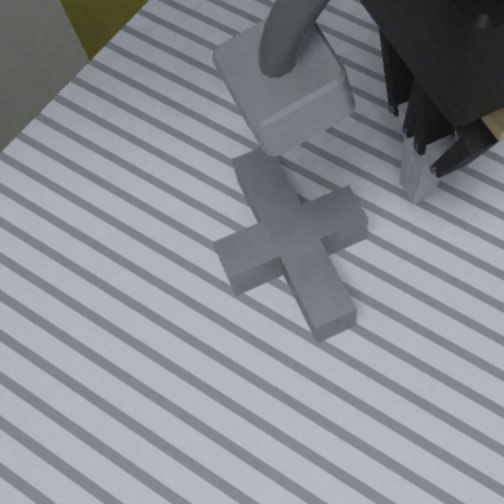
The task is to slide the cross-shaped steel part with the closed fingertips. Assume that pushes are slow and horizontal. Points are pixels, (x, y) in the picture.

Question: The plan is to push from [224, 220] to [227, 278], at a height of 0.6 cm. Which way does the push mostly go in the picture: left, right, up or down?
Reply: down

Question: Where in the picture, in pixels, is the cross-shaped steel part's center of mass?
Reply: [292, 240]

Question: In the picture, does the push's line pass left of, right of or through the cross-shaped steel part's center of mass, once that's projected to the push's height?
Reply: Left of it

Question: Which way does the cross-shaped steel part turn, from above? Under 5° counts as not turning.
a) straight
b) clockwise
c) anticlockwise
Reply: c
